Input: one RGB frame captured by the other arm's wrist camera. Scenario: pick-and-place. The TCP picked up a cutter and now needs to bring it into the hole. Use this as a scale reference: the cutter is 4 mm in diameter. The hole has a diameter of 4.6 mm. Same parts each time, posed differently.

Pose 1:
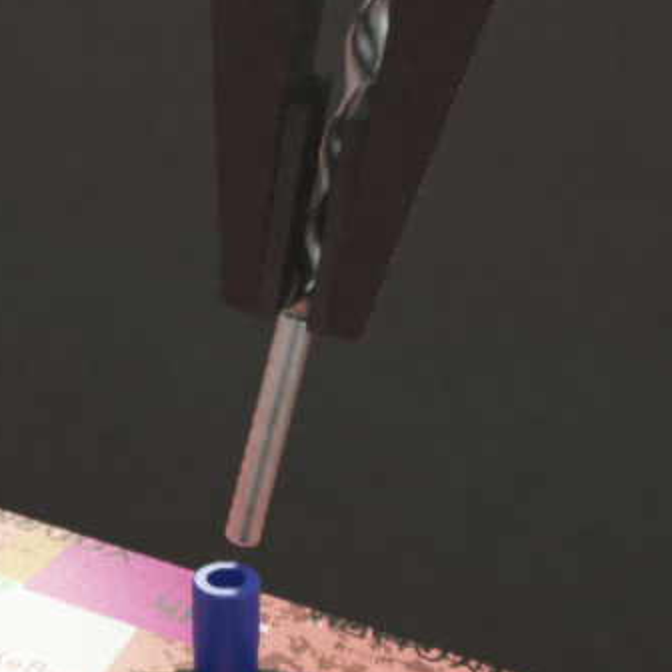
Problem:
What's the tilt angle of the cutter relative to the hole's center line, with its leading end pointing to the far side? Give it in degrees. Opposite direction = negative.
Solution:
-5.8
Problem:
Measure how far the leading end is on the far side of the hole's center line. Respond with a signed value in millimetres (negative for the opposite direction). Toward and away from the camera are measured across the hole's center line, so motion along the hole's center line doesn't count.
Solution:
5.4
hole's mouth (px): [225, 578]
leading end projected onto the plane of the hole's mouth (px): [241, 553]

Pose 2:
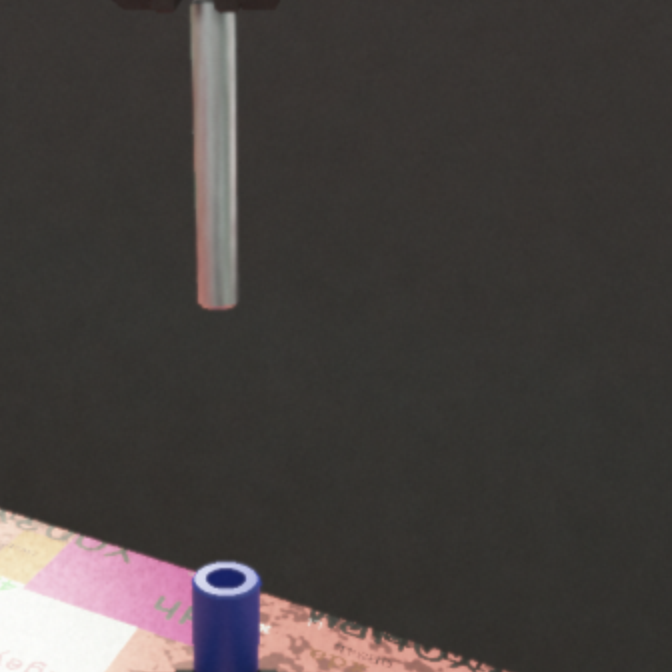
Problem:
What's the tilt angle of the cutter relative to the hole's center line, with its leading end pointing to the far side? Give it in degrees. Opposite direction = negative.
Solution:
-5.1
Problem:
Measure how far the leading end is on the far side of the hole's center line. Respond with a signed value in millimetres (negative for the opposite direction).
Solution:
-1.1
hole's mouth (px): [225, 578]
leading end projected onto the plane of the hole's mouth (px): [219, 583]

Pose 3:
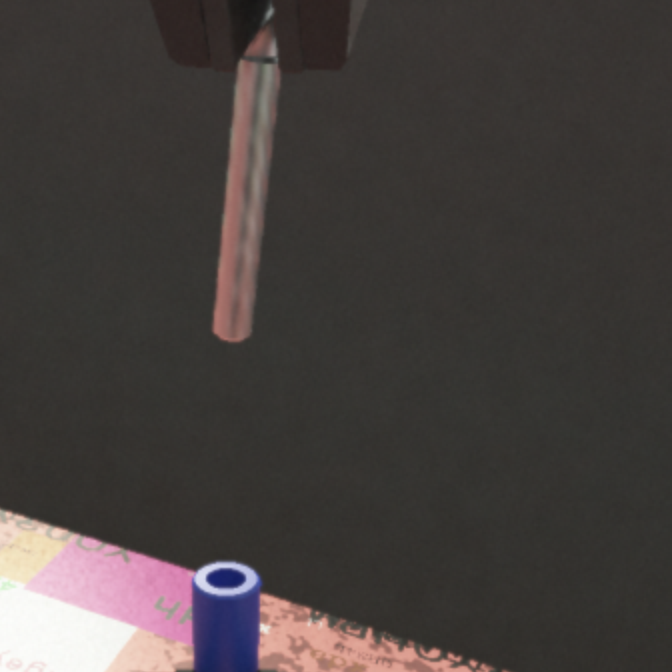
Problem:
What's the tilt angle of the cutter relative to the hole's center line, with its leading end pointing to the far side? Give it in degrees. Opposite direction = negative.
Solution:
6.6
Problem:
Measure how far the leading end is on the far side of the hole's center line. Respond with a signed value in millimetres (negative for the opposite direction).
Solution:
2.8
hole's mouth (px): [225, 578]
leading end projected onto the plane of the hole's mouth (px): [231, 565]

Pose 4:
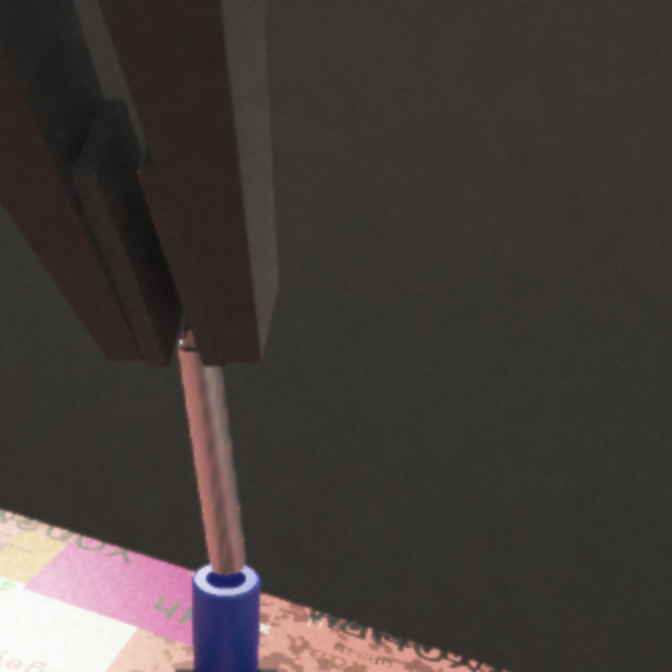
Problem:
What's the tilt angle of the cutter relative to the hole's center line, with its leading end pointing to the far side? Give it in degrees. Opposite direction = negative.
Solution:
5.1
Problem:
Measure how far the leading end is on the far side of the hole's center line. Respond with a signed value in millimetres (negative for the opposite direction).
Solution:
-1.0
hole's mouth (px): [225, 578]
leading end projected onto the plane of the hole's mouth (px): [228, 583]

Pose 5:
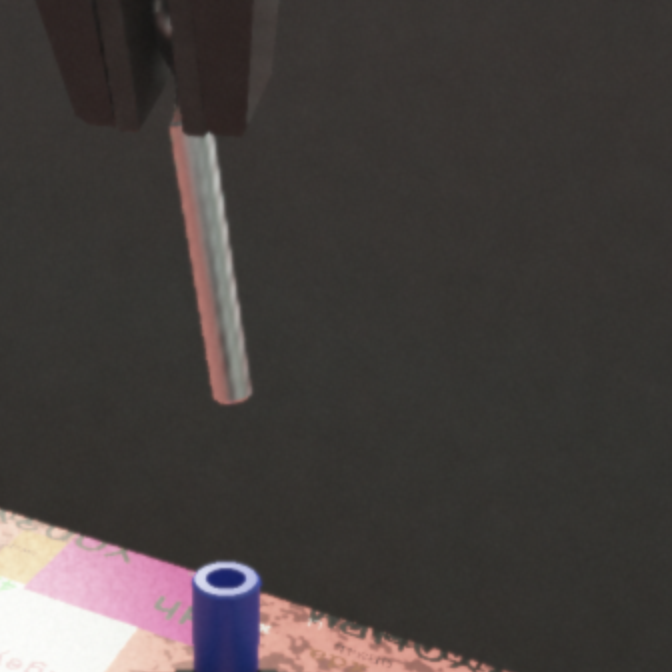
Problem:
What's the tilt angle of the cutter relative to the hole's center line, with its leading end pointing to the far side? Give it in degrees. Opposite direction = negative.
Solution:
-2.7
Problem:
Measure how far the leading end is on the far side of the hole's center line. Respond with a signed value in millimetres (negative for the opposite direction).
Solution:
-1.2
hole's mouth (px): [225, 578]
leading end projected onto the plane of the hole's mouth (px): [232, 584]

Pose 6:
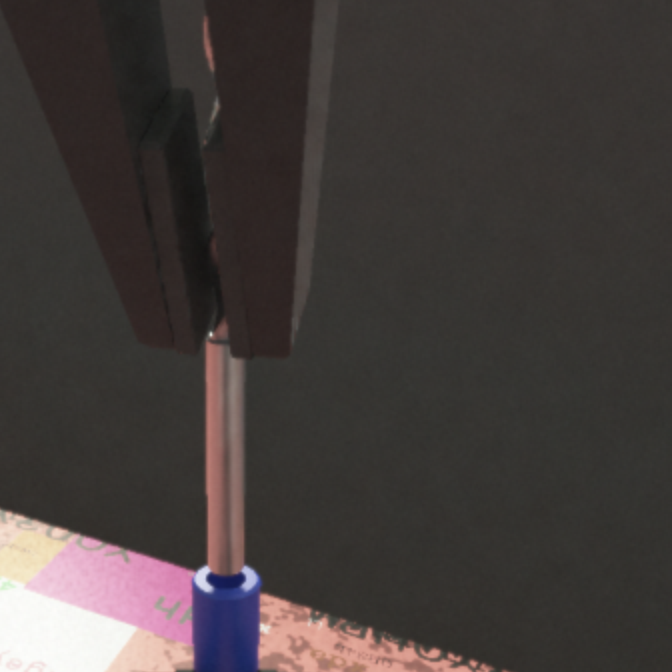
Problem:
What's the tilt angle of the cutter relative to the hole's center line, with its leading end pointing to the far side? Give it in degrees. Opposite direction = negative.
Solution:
0.0
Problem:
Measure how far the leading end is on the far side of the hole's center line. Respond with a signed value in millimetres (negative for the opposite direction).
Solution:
0.0
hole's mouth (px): [225, 578]
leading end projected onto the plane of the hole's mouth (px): [225, 578]

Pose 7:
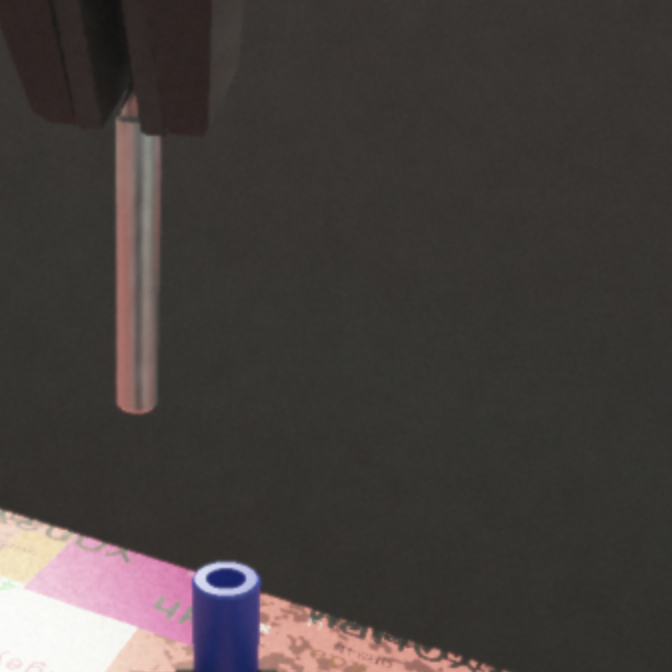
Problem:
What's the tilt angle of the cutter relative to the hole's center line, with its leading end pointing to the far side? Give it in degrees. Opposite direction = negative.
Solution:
2.3
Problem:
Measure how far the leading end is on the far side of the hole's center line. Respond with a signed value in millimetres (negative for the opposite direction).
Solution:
-4.9
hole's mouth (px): [225, 578]
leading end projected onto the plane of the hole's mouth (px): [145, 604]

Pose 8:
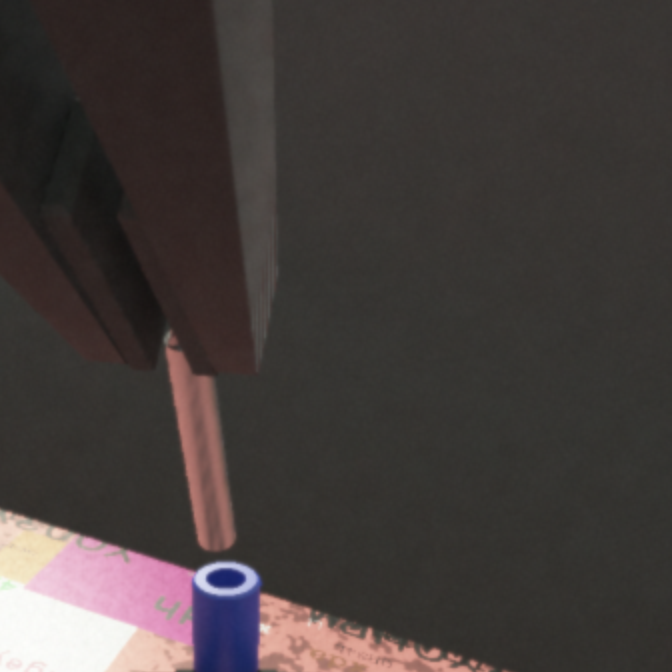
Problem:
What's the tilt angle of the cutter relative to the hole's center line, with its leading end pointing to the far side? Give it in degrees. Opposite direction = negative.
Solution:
19.3
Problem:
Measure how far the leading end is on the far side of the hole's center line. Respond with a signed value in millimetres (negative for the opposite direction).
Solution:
-3.5
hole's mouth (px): [225, 578]
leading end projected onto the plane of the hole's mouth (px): [217, 595]
